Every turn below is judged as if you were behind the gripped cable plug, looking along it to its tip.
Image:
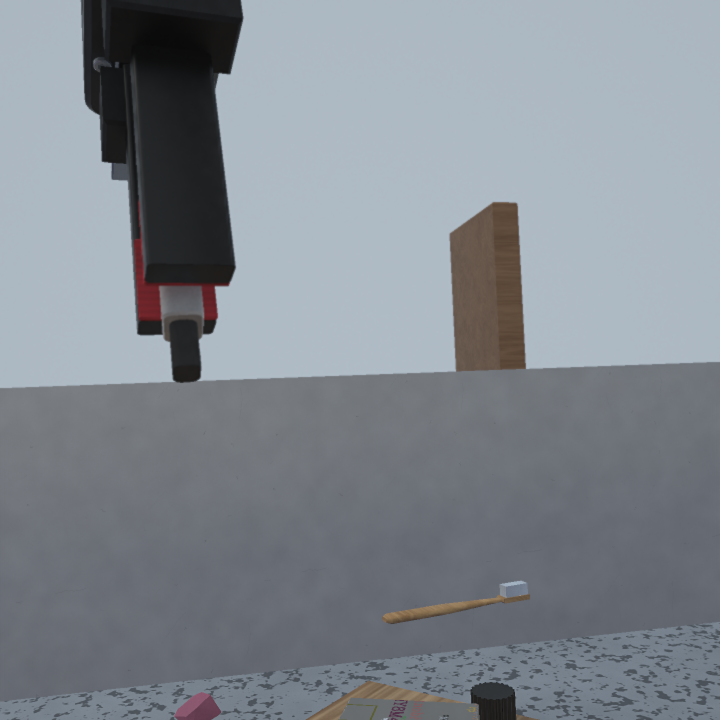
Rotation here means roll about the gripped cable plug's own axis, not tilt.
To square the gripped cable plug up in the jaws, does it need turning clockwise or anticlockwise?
Anticlockwise
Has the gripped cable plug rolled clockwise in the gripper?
Yes
